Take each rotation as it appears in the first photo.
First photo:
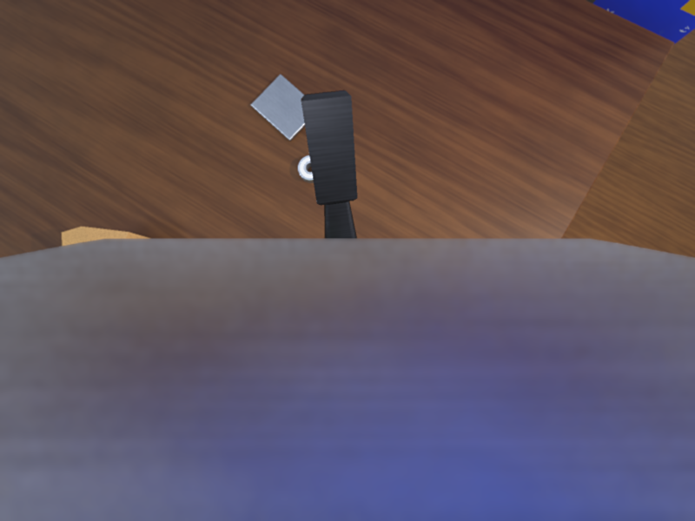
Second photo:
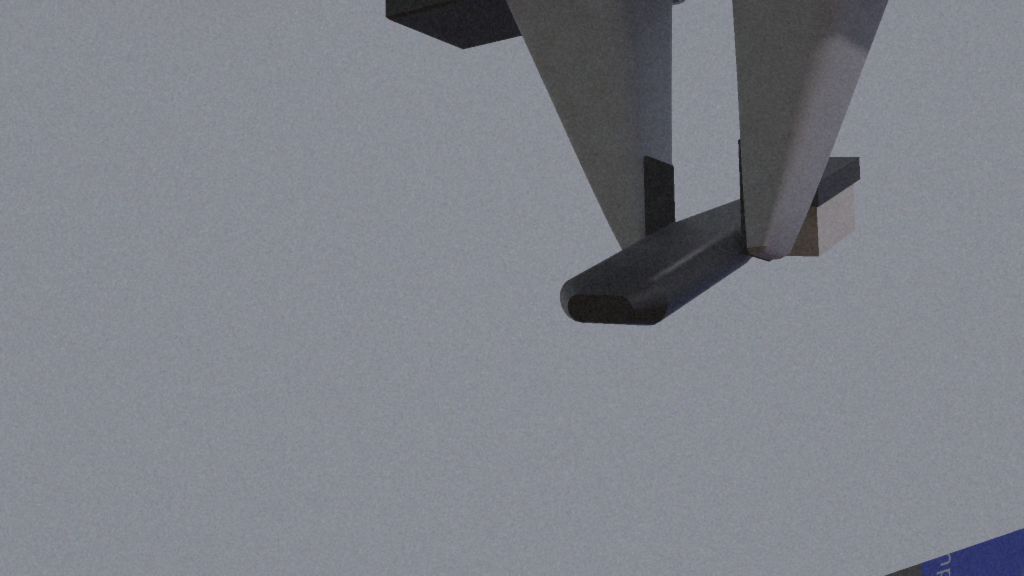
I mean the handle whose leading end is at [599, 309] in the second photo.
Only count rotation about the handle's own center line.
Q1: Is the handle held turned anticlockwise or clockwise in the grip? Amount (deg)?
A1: Anticlockwise, 9°
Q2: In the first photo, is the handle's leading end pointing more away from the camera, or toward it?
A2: Away
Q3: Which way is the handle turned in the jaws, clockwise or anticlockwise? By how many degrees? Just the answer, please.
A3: Anticlockwise, 9°
